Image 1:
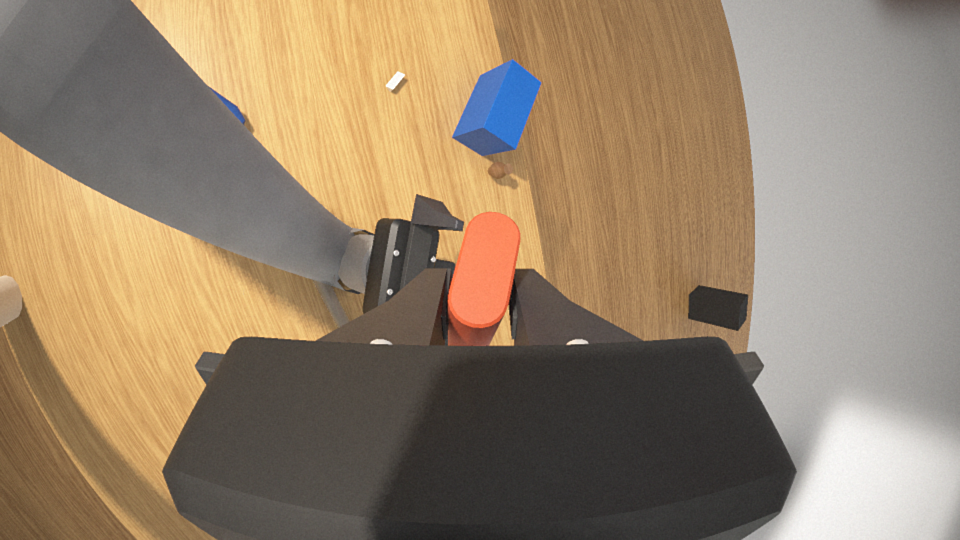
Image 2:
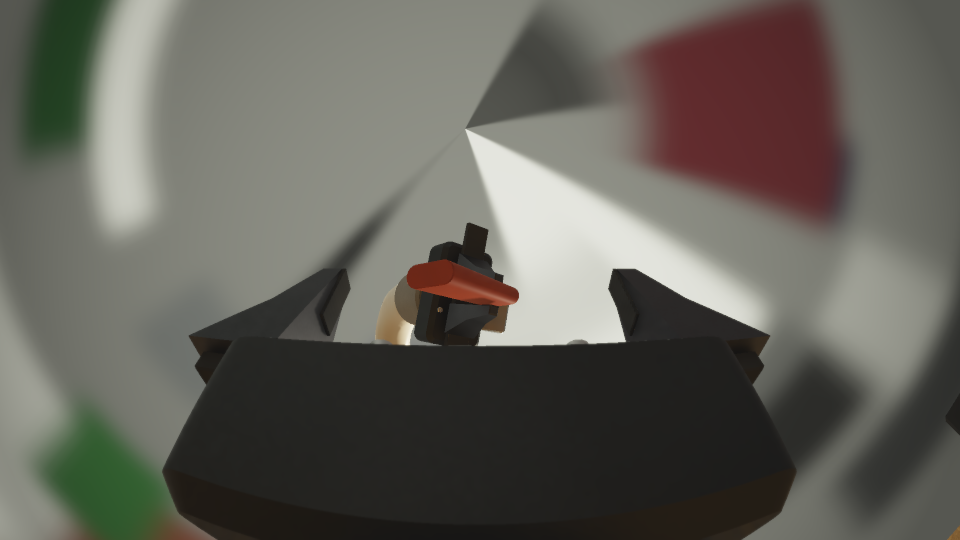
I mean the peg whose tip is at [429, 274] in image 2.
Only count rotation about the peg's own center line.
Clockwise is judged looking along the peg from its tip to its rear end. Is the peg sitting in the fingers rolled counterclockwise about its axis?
yes

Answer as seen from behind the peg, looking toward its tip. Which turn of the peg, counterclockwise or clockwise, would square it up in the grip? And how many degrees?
counterclockwise, 12°

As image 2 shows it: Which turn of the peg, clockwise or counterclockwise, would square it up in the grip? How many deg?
clockwise, 12°
